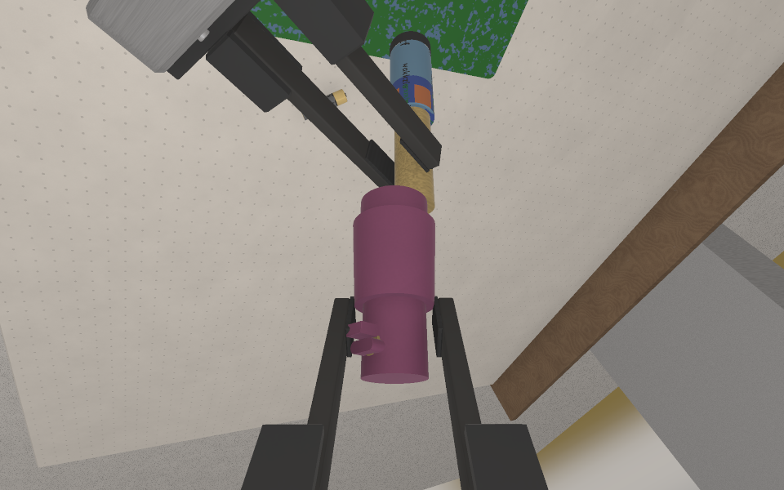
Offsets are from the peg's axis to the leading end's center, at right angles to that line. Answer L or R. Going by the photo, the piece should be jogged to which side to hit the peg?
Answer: R
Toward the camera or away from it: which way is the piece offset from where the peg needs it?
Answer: Toward
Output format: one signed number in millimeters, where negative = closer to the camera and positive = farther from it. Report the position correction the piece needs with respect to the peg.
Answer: 7
